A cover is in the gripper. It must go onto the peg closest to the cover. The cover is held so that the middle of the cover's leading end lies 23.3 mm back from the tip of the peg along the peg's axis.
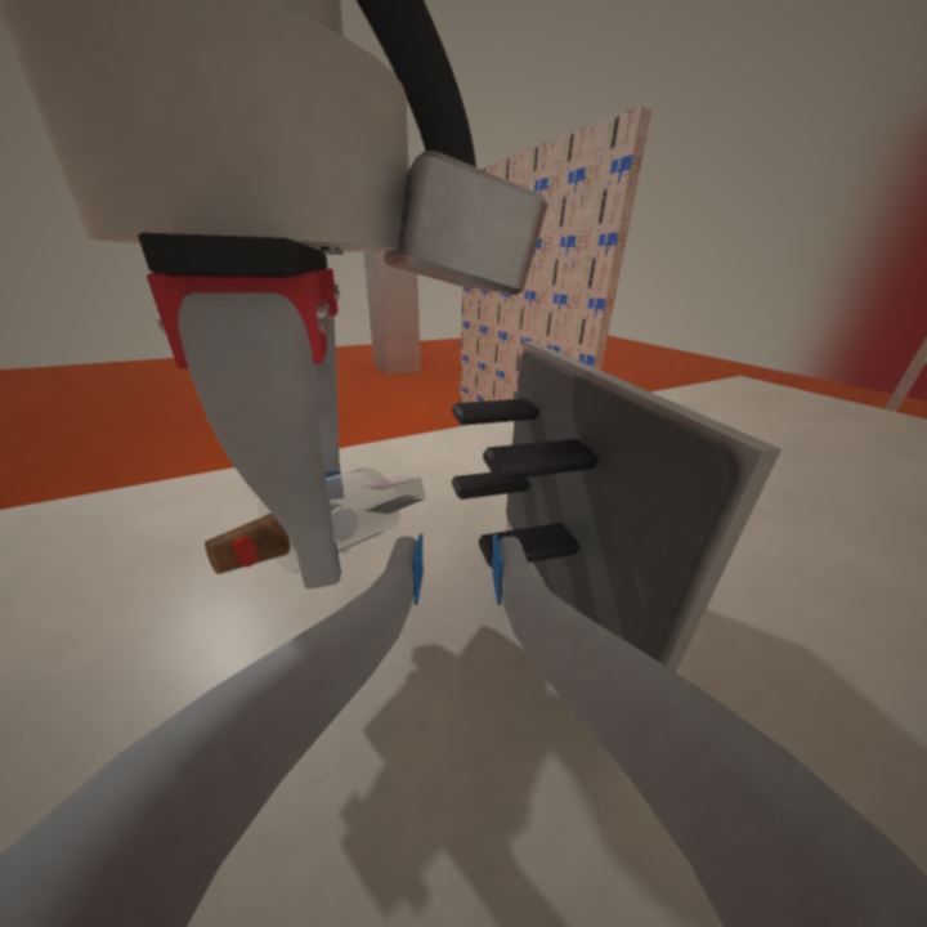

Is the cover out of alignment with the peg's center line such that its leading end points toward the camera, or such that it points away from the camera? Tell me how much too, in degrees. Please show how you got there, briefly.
If it were straight, the cover would be seen about 85° from end-on
It's seen about 54° from end-on
Its tail end leans 85 - 54 = 31° toward the camera, so its leading end points away from the camera
Final answer: away, 31°
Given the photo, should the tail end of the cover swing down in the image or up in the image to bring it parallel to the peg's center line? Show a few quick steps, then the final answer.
Leading end at (409, 487)
50 mm back along its center line: (314, 521)
If it were straight, that would be at (303, 499)
The difference has a component of 21.5 px down in the image
At about 2.29 px/mm, that's 21.5 / 2.29 = 9.4 mm
Its tail end leans asin(9.4 / 50) = 11° that way, so its leading end points up in the image
Final answer: up
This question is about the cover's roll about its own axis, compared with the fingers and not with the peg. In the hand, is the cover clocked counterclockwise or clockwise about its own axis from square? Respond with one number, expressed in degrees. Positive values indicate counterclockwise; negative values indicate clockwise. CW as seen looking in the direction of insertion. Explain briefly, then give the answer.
Across its leading end, its midline runs from (407, 475) to (412, 498)
Square in the fingers, that would run from (410, 477) to (408, 497)
So it's rolled about 25° counterclockwise
Final answer: 25
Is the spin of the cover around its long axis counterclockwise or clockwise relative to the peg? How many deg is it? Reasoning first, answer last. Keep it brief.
Across its leading end, its midline runs from (407, 475) to (412, 498)
Matched to the peg, that would run from (410, 476) to (409, 497)
So it's rolled about 23° counterclockwise
Final answer: counterclockwise, 23°
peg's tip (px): (454, 488)
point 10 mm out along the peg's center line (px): (435, 490)
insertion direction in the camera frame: [0.97, -0.10, 0.23]
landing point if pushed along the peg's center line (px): (454, 481)
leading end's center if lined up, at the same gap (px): (409, 493)
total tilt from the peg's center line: 33°
